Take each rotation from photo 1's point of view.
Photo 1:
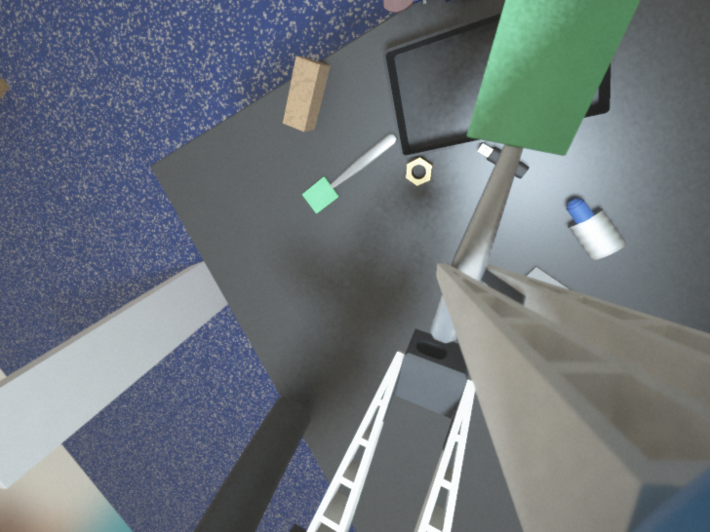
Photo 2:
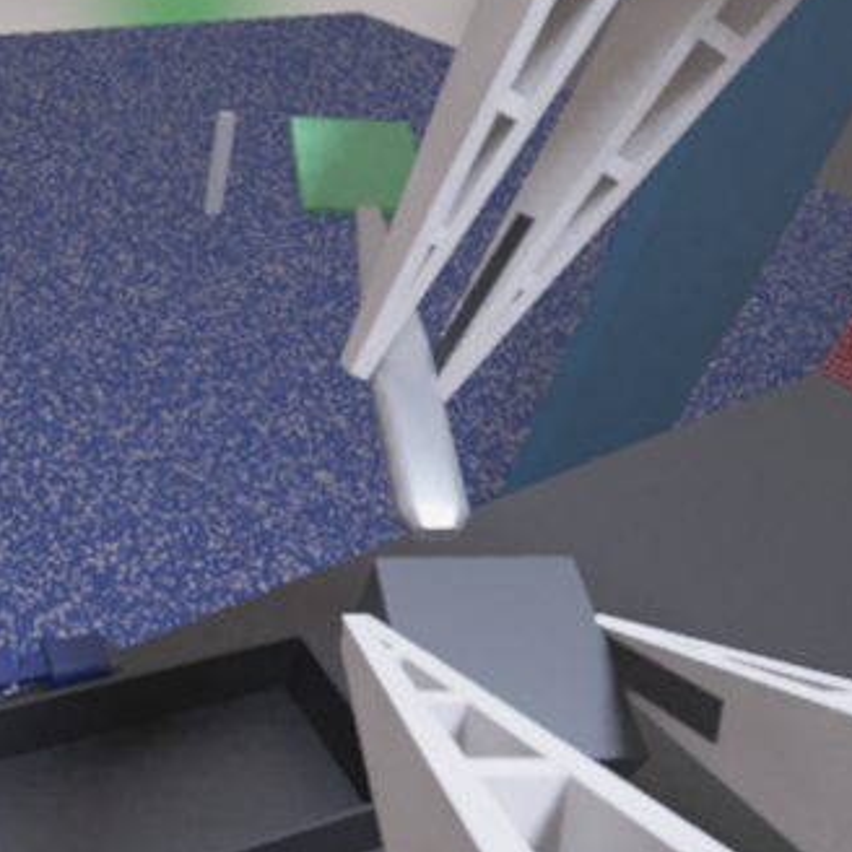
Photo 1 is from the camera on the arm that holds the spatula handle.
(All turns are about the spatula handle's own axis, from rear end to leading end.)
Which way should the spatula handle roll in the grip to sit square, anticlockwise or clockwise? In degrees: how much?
Anticlockwise, 25°
